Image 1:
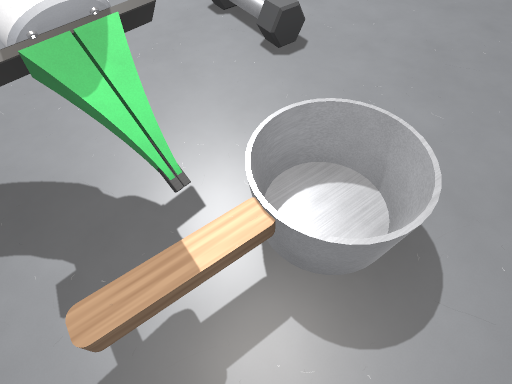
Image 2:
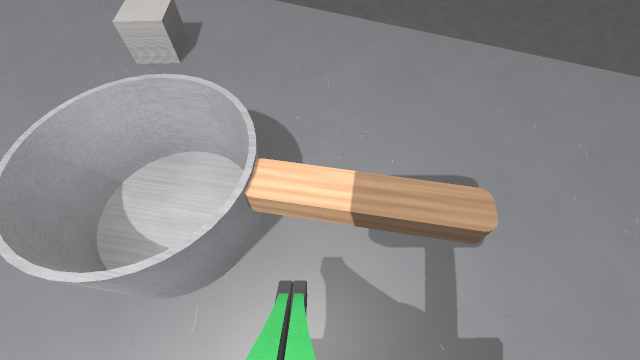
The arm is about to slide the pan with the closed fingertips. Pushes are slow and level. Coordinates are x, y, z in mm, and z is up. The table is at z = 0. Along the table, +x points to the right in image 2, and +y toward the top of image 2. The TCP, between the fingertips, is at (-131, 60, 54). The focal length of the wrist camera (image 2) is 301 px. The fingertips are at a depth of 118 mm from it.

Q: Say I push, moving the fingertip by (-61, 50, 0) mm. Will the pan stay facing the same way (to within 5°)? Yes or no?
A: Yes

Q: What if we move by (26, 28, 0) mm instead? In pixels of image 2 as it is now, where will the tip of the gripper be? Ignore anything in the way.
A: (355, 223)

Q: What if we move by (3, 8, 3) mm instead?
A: (300, 267)

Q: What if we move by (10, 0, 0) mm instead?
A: (318, 289)

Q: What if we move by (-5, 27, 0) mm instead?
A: (284, 226)
